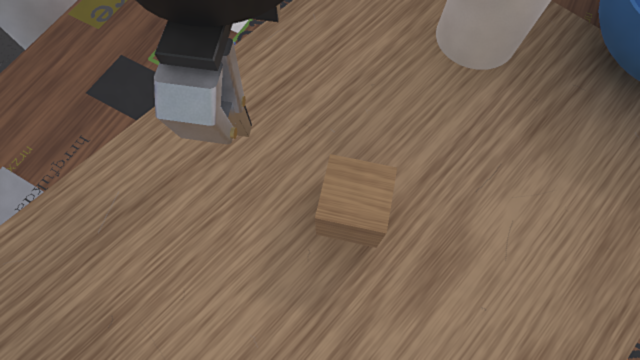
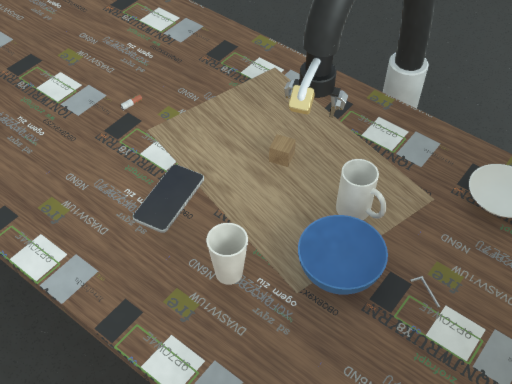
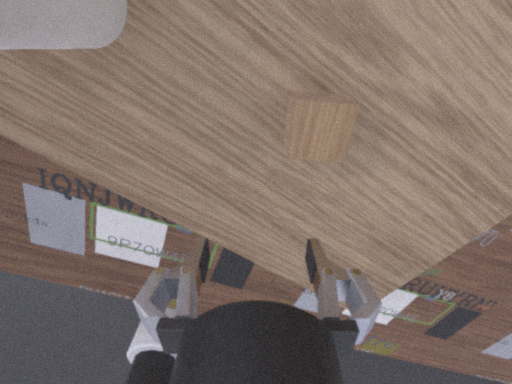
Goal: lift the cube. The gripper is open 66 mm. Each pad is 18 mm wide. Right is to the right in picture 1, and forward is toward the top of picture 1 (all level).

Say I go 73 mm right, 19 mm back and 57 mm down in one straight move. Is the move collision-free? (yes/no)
no
